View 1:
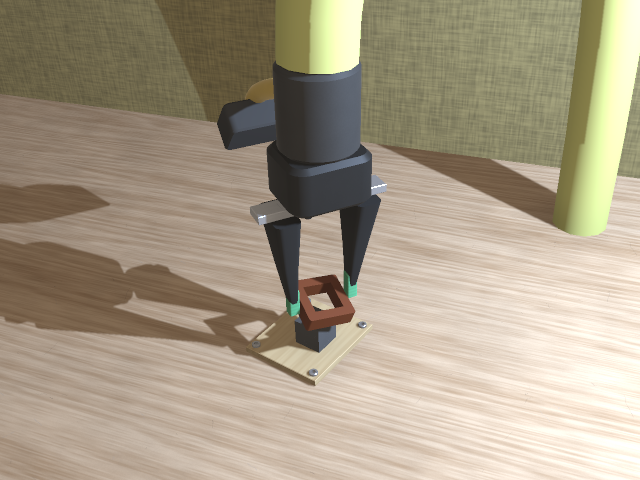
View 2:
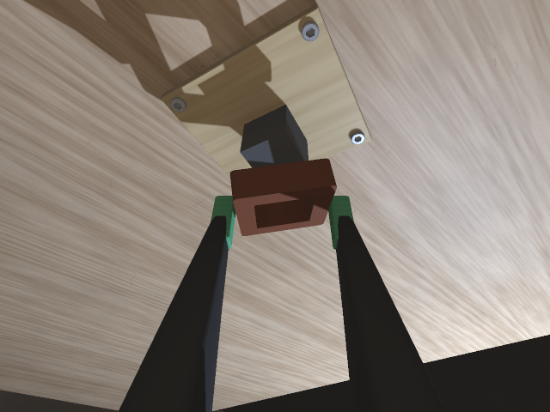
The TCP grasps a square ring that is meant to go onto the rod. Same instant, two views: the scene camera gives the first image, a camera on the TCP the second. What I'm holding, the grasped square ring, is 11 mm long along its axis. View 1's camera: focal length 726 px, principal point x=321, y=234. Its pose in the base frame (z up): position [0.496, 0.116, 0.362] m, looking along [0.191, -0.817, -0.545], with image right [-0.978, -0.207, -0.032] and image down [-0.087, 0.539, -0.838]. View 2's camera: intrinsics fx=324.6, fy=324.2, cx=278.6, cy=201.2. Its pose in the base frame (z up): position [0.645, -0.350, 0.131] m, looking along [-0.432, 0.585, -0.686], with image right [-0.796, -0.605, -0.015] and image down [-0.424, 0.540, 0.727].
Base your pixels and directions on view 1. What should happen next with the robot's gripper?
Swing the square ring's back end 16.2° to the left and 12.2° away from the viewer, pivoting on its leading end. Roll it 28.3° anticlockwise, as seen from its back end. Shift the square ring 3.3 mm to the left and 2.8 mm away from the viewer. Then guide it straight on.

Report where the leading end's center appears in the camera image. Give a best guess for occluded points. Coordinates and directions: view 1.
x=319, y=306

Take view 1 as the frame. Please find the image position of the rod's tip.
x=315, y=318

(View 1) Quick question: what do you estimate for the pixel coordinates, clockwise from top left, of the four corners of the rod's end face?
x=294, y=320, x=312, y=305, x=335, y=315, x=318, y=331

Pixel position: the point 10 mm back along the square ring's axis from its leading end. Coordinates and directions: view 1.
x=322, y=298

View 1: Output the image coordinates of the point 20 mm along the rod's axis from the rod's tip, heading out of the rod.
x=314, y=296

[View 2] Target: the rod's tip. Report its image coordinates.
x=275, y=160

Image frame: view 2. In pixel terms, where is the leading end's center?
x=279, y=188

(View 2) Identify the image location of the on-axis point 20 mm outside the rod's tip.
x=274, y=194

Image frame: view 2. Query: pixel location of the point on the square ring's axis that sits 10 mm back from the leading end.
x=283, y=210

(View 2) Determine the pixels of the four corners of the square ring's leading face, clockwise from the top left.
x=229, y=170, x=330, y=157, x=317, y=201, x=238, y=212

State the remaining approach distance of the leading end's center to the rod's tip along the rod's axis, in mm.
12.4 mm

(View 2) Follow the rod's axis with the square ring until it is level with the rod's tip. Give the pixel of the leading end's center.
x=279, y=167

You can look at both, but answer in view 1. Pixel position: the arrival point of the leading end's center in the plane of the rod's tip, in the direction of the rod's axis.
x=319, y=320
